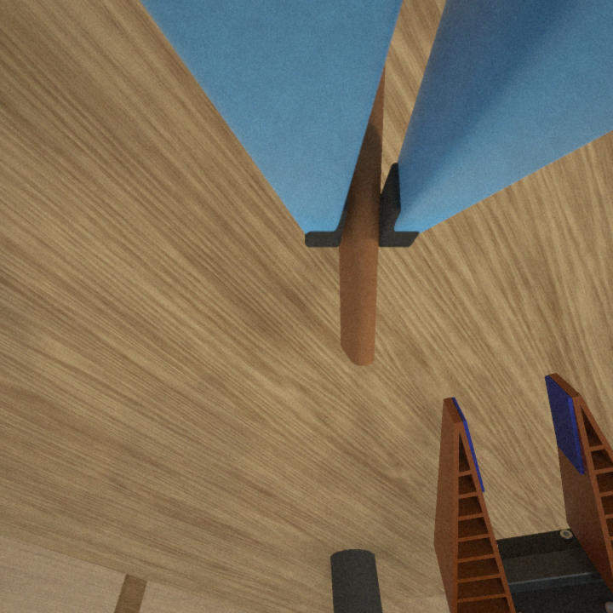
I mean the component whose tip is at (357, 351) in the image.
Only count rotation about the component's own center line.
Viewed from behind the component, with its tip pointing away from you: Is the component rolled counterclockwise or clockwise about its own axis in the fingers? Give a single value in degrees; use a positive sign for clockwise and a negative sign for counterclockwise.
-18
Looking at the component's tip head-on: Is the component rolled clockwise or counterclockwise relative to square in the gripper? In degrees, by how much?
Clockwise, 18°
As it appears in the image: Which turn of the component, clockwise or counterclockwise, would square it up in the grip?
Clockwise
